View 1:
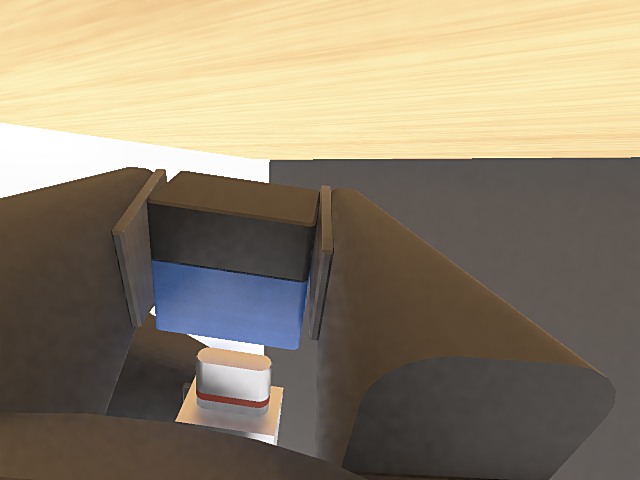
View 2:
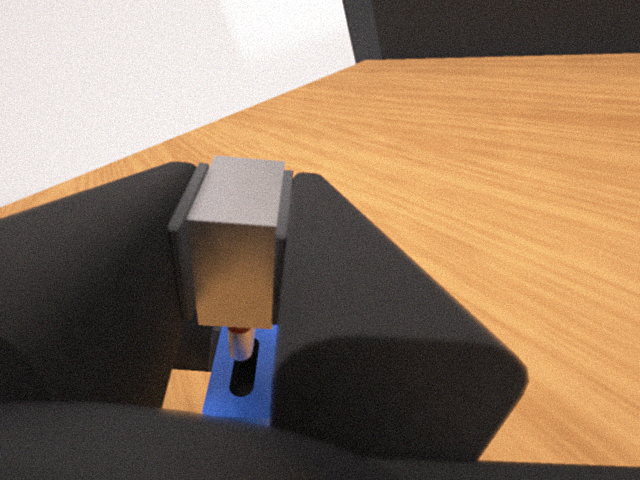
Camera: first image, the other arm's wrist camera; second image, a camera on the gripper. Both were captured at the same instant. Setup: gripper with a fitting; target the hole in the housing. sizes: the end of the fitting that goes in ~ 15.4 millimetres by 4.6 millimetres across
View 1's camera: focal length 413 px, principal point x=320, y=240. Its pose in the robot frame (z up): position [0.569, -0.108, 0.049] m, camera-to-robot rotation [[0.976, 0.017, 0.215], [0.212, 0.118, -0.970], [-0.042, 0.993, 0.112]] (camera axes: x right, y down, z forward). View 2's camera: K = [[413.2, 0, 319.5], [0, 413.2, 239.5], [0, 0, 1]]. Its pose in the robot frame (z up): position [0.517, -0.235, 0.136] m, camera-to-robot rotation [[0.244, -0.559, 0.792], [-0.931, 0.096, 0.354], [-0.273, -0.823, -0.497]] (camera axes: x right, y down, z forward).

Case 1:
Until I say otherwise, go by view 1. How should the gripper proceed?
It's lined up and straight, so slide it straight in.
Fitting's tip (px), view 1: x=234, y=358
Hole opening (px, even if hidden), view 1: x=236, y=314
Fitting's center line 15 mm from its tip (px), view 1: x=232, y=410
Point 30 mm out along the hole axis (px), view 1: x=231, y=422
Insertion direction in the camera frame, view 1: [0.13, -0.87, -0.47]
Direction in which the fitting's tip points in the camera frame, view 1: [0.13, -0.87, -0.47]
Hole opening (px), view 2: x=245, y=364
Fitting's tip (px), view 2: x=244, y=331
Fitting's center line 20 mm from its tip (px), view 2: x=243, y=256
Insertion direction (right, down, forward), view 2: [-0.10, 0.79, 0.60]
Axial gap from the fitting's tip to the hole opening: 11.2 mm
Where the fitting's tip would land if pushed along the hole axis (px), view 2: x=245, y=364
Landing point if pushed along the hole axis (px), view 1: x=236, y=314
